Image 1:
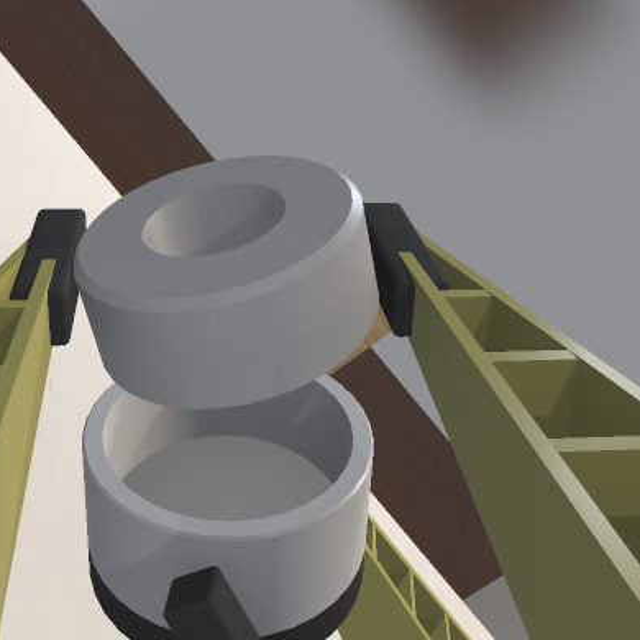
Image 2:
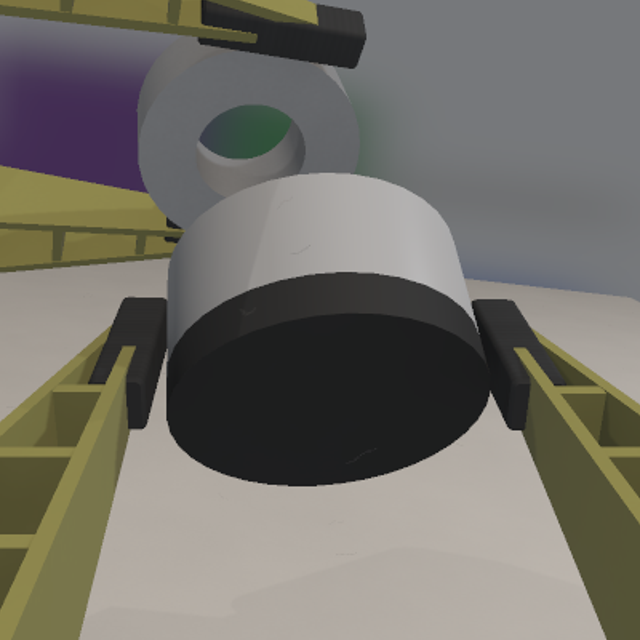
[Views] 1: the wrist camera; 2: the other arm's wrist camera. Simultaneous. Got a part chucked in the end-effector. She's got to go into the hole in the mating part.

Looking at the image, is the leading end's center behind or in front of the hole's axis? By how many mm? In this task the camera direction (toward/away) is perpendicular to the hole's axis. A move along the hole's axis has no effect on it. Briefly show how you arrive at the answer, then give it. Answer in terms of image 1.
Image 1: leading end at (237, 312), hole at (227, 428)
Image 2: leading end at (251, 154), hole at (312, 275)
Let g be the gap along the axis, d the offset away from image 1's camera, and s the offset to the right in image 1
s ≈ 1.1 mm
In image 1 it looks 14.6 mm out along the axis: 0.78 g + 0.63 d = 14.6
In image 2 it looks -7.7 mm across the axis (right is positive): 0.97 d + 0.25 s = -7.7
Solving: g = 25.4 mm, d = -8.2 mm
Answer: 8.2 mm in front
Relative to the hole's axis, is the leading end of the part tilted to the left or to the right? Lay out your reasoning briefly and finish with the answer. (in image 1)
Leading end at (237, 312)
10 mm back along its center line: (221, 248)
If it were straight, that would be at (238, 245)
The difference has a component of 17.3 px to the left
At about 7.79 px/mm, that's 17.3 / 7.79 = 2.2 mm
Its tail end leans asin(2.2 / 10) = 13° that way, so its leading end points to the right
Answer: right
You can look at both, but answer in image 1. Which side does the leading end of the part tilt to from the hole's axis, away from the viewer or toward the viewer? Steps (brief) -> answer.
If it were straight, the part would be seen about 58° from end-on
It's seen about 57° from end-on
Its tail end leans 58 - 57 = 1° toward the viewer, so its leading end points away from the viewer
Answer: away
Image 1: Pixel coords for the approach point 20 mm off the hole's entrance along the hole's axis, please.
(229, 314)
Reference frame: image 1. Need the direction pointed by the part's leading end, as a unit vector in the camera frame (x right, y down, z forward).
[0.22, 0.90, 0.39]
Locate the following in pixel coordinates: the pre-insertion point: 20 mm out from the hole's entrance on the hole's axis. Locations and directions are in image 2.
(300, 184)
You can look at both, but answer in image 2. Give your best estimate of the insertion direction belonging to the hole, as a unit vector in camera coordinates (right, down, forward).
[0.09, 0.76, -0.64]
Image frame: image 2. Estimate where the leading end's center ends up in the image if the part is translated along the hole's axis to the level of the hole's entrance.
(260, 269)
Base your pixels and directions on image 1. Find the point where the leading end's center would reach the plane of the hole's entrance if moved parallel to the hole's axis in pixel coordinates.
(235, 465)
